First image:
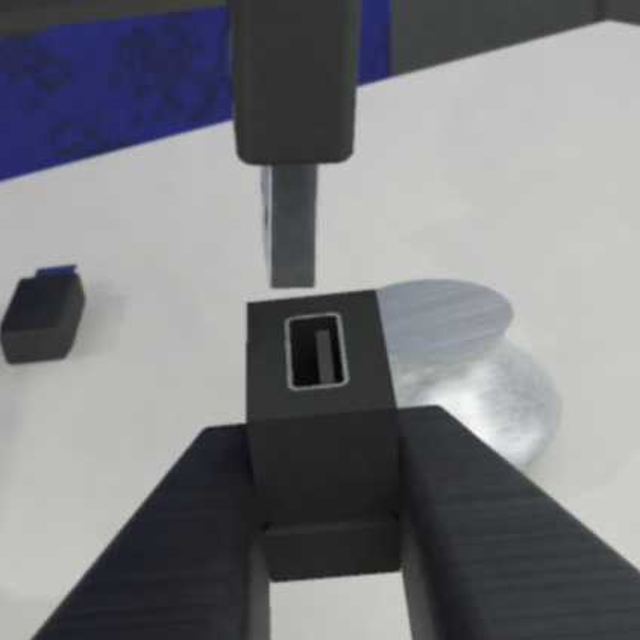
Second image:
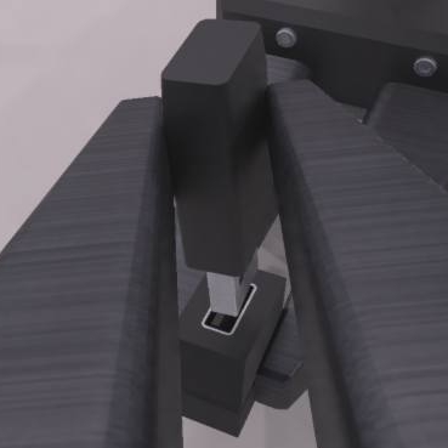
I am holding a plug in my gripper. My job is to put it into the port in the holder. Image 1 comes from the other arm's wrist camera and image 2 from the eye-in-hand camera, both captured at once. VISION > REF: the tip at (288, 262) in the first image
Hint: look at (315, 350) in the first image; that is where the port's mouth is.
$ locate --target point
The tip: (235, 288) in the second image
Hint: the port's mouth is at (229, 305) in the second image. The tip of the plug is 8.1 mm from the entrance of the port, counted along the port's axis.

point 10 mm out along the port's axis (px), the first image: (307, 258)
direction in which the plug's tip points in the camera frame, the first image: [0.01, 0.75, 0.66]
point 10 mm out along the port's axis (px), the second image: (232, 264)
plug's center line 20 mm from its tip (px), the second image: (226, 198)
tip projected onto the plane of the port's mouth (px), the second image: (233, 321)
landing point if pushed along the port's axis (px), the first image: (295, 334)

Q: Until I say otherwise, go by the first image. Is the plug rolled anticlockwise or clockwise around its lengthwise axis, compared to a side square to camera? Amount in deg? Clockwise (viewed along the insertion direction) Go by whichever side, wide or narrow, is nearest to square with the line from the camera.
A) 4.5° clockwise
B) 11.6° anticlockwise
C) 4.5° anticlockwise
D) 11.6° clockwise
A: C

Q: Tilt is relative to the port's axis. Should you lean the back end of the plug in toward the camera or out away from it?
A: toward

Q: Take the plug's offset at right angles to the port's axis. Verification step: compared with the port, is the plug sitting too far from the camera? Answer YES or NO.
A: YES

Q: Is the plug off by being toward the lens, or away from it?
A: Away from the lens, 3.3 mm.

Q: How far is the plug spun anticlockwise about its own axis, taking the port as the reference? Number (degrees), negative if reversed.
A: 2.9

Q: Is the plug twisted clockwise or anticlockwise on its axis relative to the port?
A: anticlockwise

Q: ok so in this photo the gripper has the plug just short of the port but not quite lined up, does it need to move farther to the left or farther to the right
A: farther to the right

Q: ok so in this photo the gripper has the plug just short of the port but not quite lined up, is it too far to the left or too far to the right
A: too far to the left

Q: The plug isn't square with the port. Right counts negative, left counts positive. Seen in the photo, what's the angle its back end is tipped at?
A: -5.9°

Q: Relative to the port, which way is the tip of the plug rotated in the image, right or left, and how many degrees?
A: Left, 5.9 degrees

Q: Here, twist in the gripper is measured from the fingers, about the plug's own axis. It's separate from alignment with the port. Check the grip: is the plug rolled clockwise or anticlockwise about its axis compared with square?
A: clockwise

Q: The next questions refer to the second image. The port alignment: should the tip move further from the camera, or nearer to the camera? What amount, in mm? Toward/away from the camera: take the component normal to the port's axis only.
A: 3.7 mm further
